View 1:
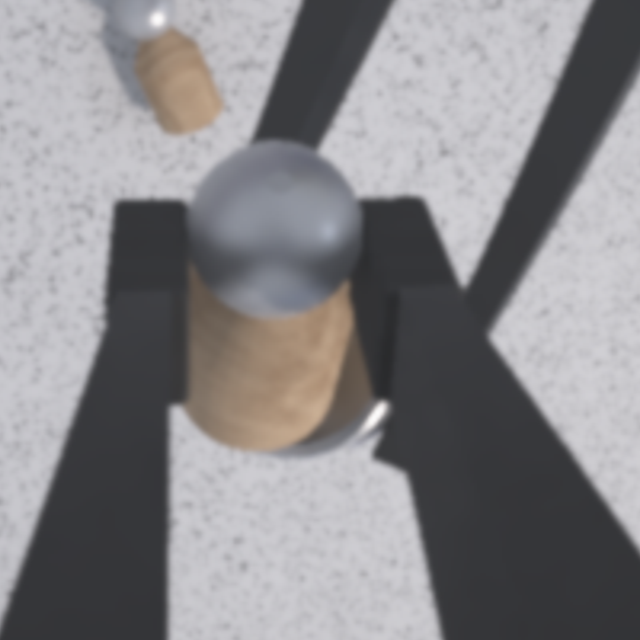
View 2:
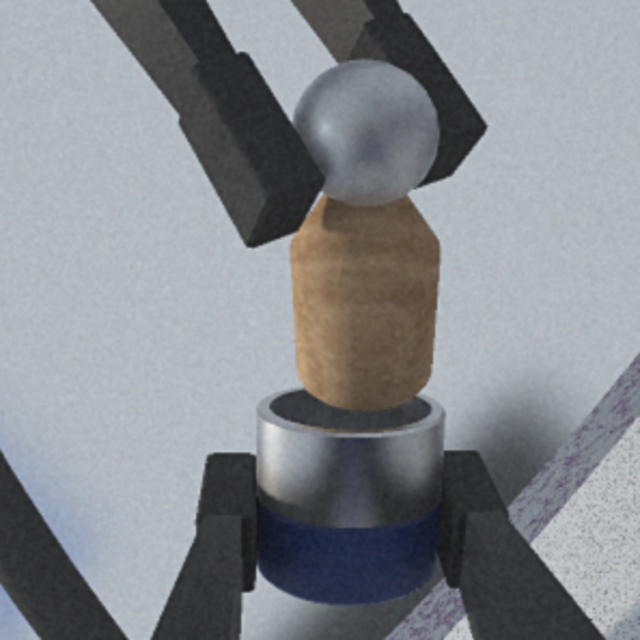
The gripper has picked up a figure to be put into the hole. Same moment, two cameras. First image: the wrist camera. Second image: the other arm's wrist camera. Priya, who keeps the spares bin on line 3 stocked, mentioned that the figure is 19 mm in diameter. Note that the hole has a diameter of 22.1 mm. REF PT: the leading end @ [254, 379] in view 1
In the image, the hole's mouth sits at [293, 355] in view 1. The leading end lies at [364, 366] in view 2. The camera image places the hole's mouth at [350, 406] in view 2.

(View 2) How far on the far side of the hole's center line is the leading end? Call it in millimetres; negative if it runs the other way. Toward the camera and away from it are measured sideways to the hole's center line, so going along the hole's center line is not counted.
+4.6
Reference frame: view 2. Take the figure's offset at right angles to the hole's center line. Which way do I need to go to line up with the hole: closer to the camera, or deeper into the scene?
Closer to the camera.
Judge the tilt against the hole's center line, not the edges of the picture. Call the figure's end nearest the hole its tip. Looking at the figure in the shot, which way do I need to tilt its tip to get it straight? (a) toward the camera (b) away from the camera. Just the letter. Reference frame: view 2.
a
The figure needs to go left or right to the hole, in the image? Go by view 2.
Left
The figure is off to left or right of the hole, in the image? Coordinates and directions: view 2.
Right
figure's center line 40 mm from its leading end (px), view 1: [277, 205]
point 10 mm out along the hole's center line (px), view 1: [276, 353]
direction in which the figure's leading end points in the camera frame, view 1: [0.03, 0.61, 0.79]
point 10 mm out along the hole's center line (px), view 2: [352, 333]
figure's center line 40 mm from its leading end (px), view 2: [365, 97]
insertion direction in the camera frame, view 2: [0.00, 0.98, 0.22]
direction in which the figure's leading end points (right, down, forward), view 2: [0.06, 0.76, 0.65]
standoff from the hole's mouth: 4.5 mm
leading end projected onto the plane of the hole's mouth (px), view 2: [363, 397]
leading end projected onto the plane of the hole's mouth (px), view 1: [262, 380]
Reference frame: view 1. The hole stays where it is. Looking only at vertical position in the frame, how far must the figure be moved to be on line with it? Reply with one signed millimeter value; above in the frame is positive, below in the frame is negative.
+2.9 mm
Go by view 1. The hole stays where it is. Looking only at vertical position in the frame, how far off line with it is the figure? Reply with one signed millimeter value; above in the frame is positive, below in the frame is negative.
-2.9 mm
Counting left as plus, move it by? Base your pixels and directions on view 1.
-3.9 mm
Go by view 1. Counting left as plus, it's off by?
3.9 mm
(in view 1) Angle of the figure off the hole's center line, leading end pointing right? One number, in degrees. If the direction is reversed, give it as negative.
-15
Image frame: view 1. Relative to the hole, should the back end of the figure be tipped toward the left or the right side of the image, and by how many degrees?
Toward the left side, 15 degrees
